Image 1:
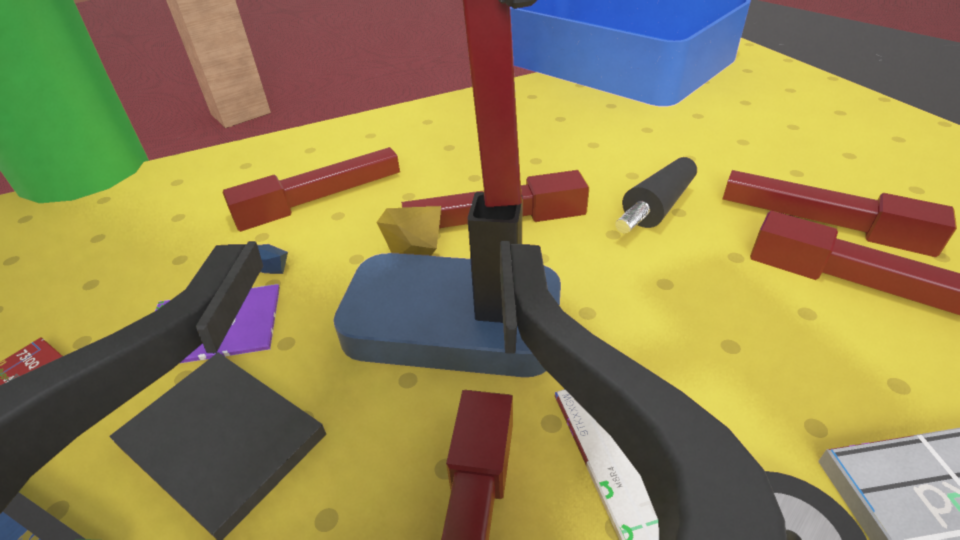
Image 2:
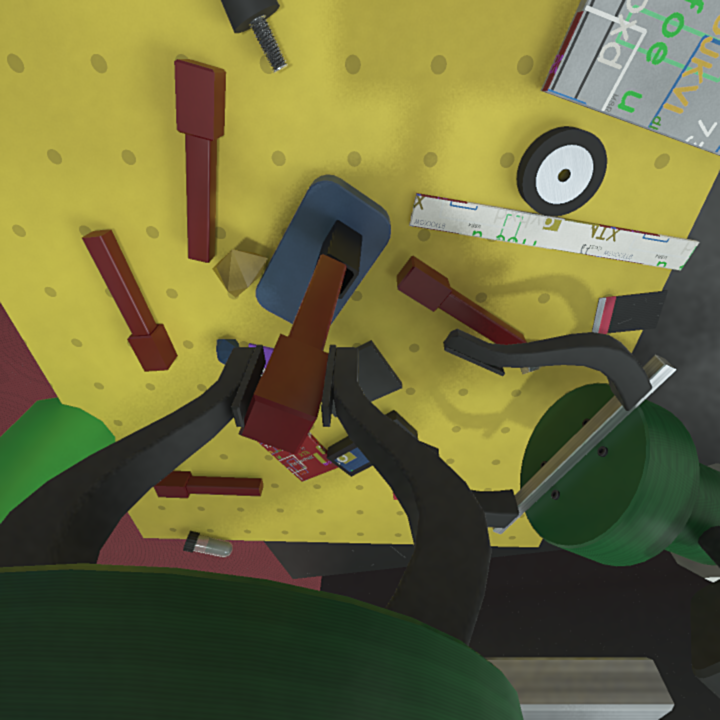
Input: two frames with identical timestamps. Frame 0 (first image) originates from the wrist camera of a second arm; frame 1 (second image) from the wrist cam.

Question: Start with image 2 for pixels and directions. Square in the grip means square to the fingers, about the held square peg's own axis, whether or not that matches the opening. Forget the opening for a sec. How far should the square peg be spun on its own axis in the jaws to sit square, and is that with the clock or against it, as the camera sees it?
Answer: 25 degrees against the clock
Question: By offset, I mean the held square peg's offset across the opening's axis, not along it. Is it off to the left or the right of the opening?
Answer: left
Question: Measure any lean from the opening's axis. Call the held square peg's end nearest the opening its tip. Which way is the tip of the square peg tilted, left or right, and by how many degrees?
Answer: Right, 2 degrees
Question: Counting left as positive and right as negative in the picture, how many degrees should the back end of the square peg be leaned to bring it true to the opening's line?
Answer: -2°
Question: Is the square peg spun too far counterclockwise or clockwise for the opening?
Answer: Counterclockwise
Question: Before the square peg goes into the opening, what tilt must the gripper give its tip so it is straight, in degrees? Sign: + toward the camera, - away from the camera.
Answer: -3°
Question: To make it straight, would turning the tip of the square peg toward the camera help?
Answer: No
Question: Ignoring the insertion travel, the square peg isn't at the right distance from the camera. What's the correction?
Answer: Move it farther from the camera.
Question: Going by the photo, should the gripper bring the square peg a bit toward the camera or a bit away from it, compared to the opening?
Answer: A bit away from the camera, 3.3 mm.
